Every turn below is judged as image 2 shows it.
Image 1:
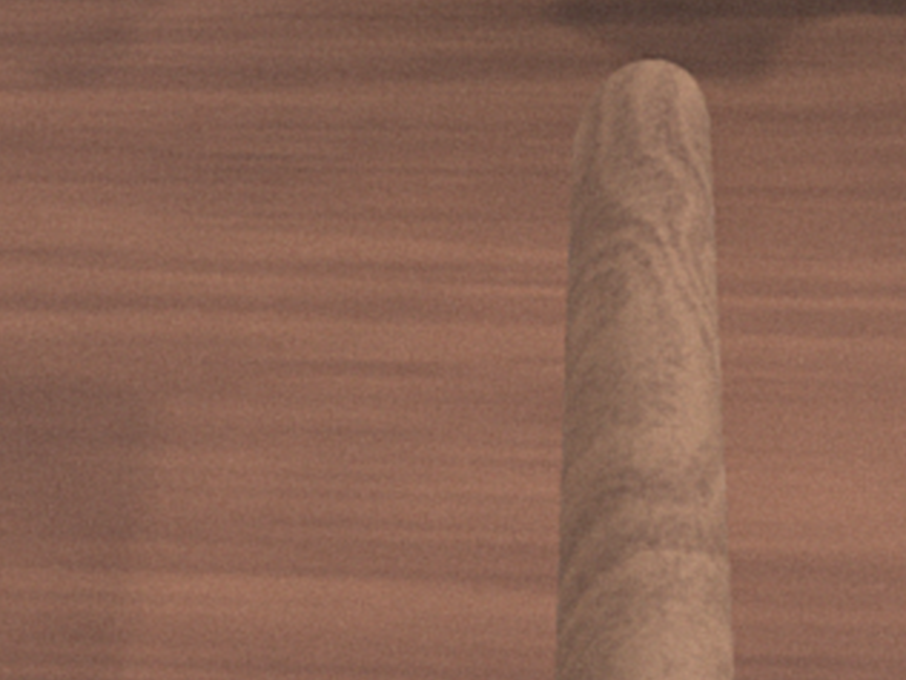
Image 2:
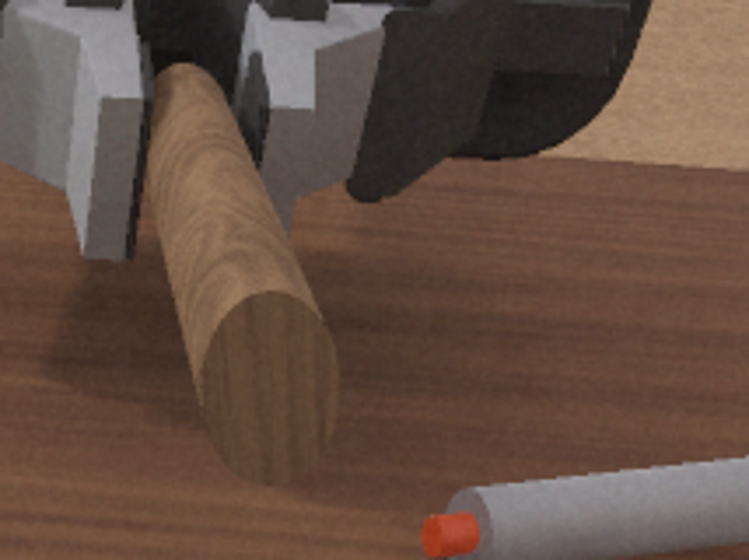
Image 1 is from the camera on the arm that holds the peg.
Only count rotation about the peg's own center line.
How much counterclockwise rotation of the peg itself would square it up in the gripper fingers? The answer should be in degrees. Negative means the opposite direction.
-13
